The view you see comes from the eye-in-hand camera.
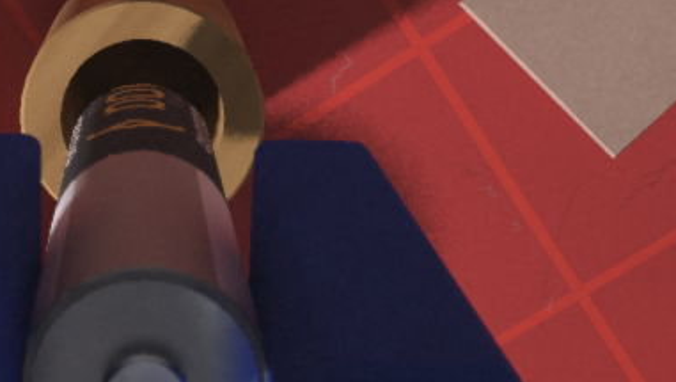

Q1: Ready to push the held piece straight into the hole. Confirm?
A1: No. Shift the held piece 2.0 mm towards the camera. Then slide it straight in.
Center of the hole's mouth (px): (142, 119)
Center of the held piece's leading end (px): (140, 153)
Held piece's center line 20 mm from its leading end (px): (142, 217)
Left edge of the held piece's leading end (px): (69, 150)
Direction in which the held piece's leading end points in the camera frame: [0.01, -0.16, 0.99]
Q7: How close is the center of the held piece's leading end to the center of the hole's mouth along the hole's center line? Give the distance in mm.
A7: Hard to tell from nearly end-on: probably 0 to 10 mm. A side view would help.
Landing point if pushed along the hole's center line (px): (141, 137)
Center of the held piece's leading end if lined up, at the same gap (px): (141, 134)
